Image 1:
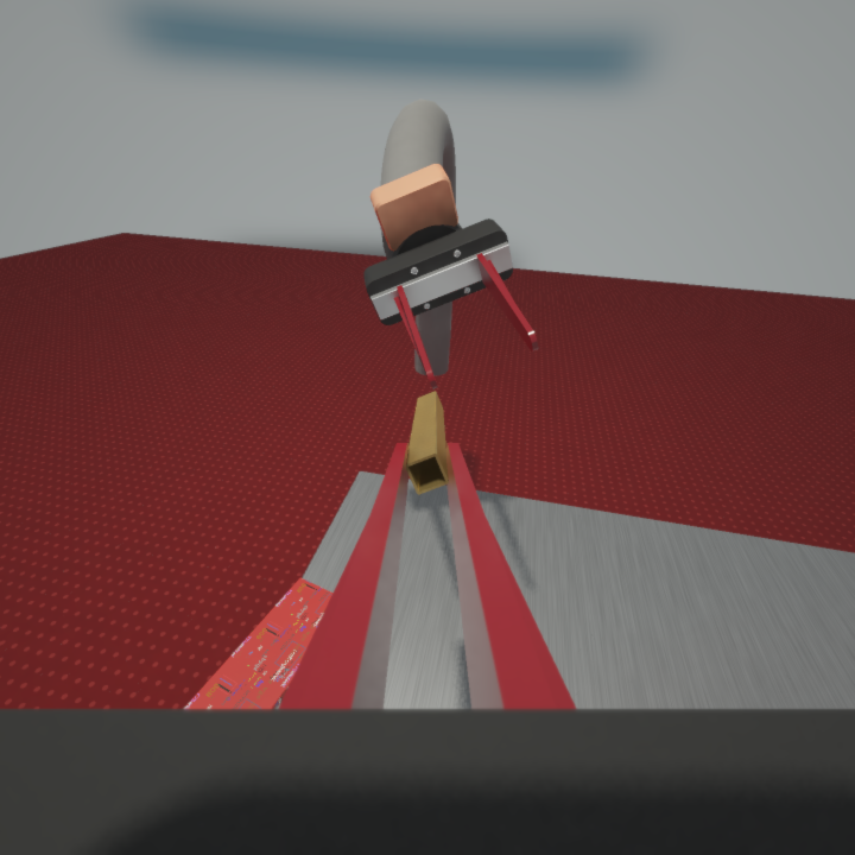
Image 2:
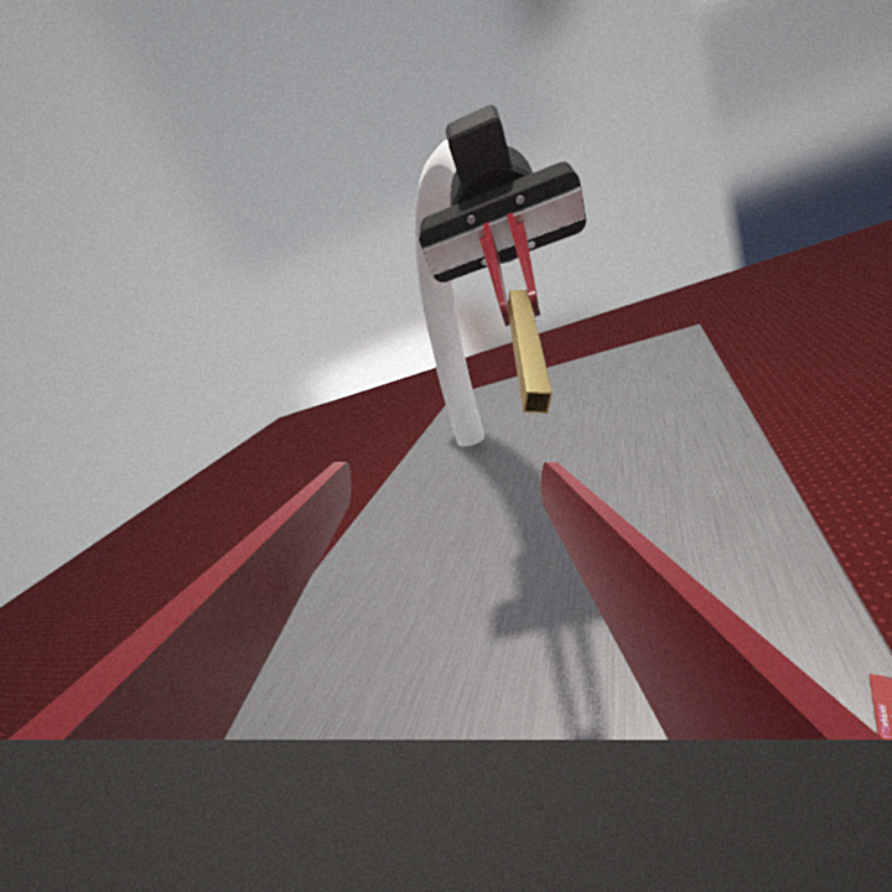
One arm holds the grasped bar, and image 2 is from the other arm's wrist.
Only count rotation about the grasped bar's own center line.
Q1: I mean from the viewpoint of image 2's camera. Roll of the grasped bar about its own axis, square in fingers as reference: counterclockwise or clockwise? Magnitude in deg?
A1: 22 degrees clockwise

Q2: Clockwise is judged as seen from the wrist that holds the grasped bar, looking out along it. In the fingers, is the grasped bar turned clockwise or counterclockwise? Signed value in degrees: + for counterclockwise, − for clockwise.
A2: 22

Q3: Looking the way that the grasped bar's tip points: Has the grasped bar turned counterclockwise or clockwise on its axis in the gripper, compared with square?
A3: counterclockwise

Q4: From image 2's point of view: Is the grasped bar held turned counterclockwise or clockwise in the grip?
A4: clockwise
